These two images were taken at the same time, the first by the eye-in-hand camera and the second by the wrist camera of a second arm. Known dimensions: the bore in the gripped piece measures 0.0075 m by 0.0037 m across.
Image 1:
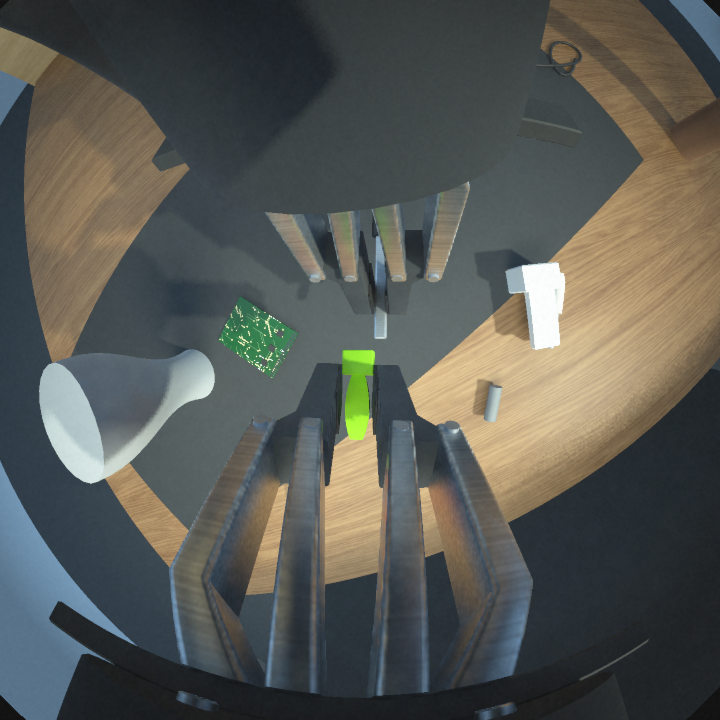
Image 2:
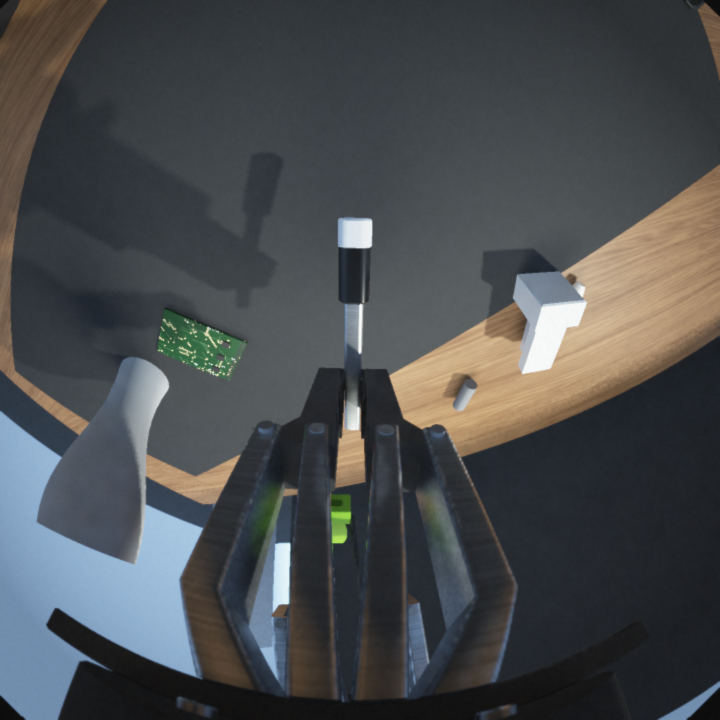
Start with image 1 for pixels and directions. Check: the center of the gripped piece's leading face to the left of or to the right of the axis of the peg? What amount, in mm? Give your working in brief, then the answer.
Leading end at [359, 351], peg at [380, 338]
Gap along the axis ≈ 11.8 mm
Pushed straight on, it lands at [360, 324]
Its miss has a component of 20.2 px left
Scale that way ≈ 2.01 px/mm
Offset = 20.2 / 2.01 = 10.0 mm
Answer: left, 10.0 mm
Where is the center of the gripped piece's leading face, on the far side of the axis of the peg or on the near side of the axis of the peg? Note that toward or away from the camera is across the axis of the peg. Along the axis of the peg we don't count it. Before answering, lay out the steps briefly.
Image 1: leading end at [359, 351], peg at [380, 338]
Image 2: leading end at [334, 502], peg at [352, 428]
Let g be the gap along the axis, d the offset away from image 1's camera, and s the offset to the right in image 1
s ≈ -10.0 mm
In image 1 it looks 5.6 mm out along the axis: 0.98 g + 0.17 d + 0.01 s = 5.6
In image 2 it looks 32.5 mm out along the axis: 0.73 g - 0.68 d - 0.06 s = 32.5
Solving: g = 11.8 mm, d = -34.3 mm
Answer: near side
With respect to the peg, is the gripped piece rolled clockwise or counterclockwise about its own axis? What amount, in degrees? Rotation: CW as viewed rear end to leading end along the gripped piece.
clockwise, 4°
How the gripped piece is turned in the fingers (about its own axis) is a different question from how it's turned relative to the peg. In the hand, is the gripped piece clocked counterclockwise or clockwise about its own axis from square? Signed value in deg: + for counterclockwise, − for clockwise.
7
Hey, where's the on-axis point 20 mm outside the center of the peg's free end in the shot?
[379, 375]
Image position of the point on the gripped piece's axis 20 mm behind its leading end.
[357, 397]
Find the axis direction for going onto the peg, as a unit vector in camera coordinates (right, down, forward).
[0.03, -0.99, 0.13]
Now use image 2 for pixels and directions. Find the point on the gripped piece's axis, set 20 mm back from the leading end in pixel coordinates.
[336, 524]
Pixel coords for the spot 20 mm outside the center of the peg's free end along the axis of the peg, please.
[351, 456]
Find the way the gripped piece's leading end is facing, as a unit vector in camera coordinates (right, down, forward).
[0.02, -0.88, -0.48]
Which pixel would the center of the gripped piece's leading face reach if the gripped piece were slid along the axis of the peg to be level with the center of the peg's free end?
[333, 486]
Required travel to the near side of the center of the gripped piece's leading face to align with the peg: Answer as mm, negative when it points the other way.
-34.7
